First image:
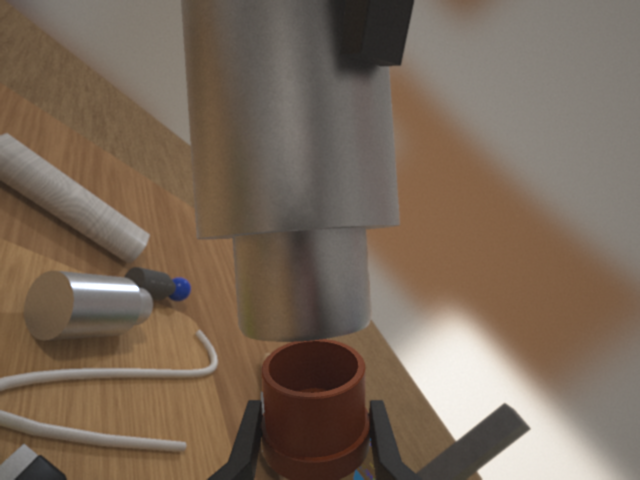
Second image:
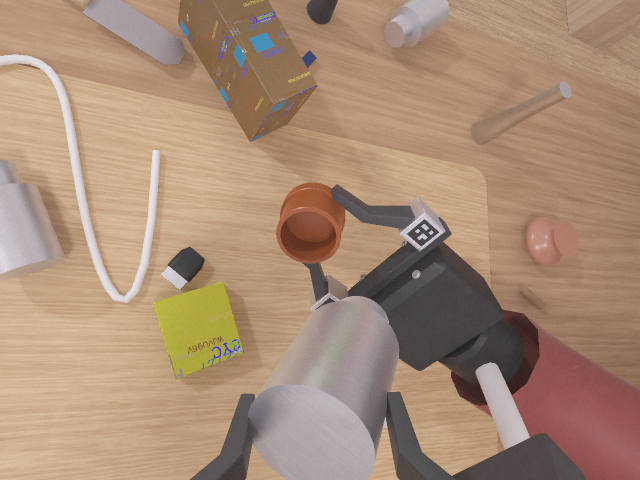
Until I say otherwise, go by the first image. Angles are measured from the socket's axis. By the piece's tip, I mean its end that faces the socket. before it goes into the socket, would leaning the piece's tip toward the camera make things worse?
yes

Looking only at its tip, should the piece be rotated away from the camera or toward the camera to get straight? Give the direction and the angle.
Away from the camera, 16°

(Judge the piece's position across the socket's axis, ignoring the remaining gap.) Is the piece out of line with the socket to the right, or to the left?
left

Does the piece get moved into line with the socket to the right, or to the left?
right

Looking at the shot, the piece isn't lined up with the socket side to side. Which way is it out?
Left

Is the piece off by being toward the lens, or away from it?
Toward the lens, 34.8 mm.

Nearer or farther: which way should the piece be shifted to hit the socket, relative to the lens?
Farther

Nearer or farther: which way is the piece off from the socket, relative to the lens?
Nearer

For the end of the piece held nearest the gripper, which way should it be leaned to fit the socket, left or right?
right

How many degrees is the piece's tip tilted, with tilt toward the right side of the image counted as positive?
2°
